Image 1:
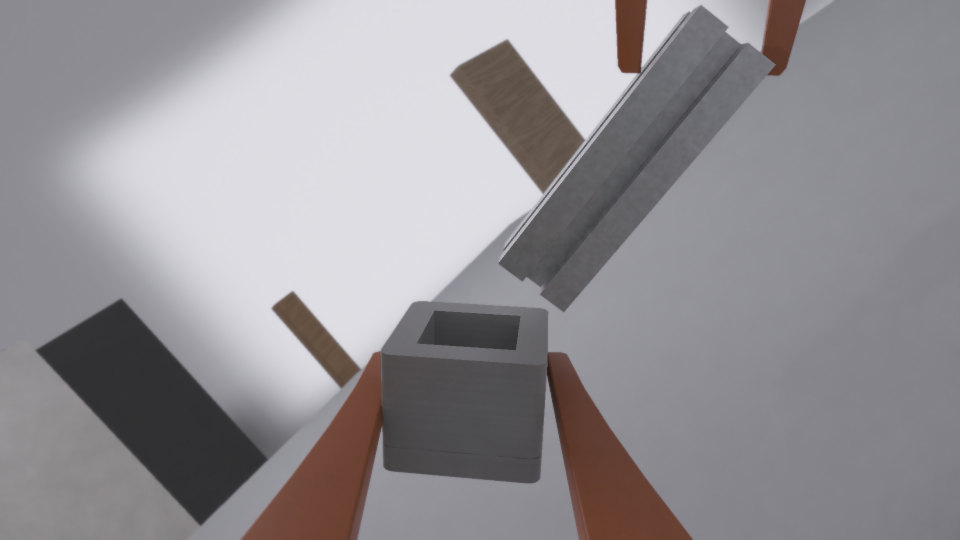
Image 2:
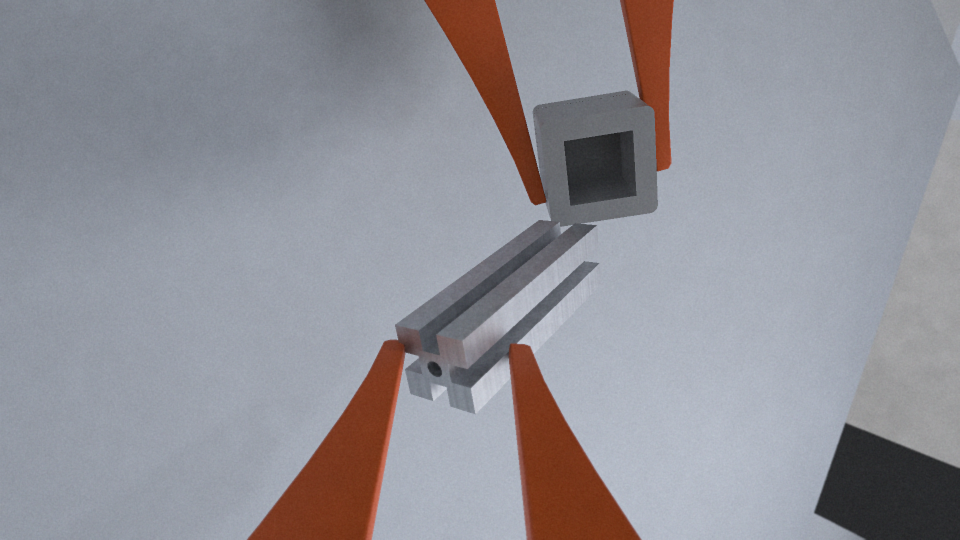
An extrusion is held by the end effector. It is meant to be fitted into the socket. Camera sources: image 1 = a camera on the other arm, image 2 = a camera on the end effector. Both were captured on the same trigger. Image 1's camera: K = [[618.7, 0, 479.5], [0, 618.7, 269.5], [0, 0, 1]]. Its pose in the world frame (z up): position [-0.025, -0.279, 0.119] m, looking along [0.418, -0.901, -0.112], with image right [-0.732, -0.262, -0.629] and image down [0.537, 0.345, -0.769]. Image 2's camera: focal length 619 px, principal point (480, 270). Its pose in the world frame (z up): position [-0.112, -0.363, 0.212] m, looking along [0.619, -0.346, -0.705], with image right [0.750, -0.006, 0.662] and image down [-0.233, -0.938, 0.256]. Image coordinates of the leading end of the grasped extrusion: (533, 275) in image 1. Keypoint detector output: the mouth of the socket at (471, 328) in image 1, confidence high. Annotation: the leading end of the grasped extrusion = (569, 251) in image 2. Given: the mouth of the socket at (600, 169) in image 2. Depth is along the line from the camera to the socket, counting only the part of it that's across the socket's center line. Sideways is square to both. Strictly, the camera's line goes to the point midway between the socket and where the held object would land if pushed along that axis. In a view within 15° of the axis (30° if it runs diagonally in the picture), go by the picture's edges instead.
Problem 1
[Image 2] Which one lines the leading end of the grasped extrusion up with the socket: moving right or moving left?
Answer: right
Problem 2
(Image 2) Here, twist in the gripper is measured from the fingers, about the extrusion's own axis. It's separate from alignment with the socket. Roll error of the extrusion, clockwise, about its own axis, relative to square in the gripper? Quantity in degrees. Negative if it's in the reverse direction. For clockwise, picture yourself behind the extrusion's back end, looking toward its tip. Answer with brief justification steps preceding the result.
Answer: Across its tip, its midline runs from (567, 222) to (572, 280)
Square in the fingers, that would run from (573, 223) to (566, 278)
So it's rolled about 13° counterclockwise
Answer: -13
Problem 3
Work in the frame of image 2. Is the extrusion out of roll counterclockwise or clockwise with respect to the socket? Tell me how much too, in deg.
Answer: clockwise, 1°
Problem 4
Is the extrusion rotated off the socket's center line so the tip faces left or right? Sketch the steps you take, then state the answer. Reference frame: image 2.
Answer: Tip at (569, 251)
50 mm back along its center line: (482, 327)
If it were straight, that would be at (599, 334)
The difference has a component of 104.2 px left
At about 3.94 px/mm, that's 104.2 / 3.94 = 26.4 mm
Its back end leans asin(26.4 / 50) = 32° that way, so its tip points right
Answer: right
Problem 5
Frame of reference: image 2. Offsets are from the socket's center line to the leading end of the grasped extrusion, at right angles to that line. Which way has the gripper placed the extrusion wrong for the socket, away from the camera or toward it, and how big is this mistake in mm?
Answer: Away from the camera, 18.1 mm.
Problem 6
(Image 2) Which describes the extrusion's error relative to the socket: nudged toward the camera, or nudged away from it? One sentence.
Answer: It's nudged away from the camera.
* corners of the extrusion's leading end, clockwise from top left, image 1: (505, 242), (563, 286), (563, 312), (497, 263)
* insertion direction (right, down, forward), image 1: [-0.03, 0.96, 0.27]
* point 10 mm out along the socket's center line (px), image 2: (607, 178)
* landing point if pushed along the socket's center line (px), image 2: (567, 243)
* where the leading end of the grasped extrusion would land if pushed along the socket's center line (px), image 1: (531, 299)
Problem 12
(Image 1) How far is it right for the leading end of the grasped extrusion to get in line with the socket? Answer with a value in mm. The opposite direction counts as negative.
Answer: -14.1
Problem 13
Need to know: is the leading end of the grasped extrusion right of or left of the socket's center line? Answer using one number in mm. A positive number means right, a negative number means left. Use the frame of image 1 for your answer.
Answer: 14.1
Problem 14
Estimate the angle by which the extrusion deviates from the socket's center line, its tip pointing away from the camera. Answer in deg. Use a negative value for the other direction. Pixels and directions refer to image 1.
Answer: 4
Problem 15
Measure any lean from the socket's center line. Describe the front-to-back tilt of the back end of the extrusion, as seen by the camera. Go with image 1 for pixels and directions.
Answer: Leaning toward the camera
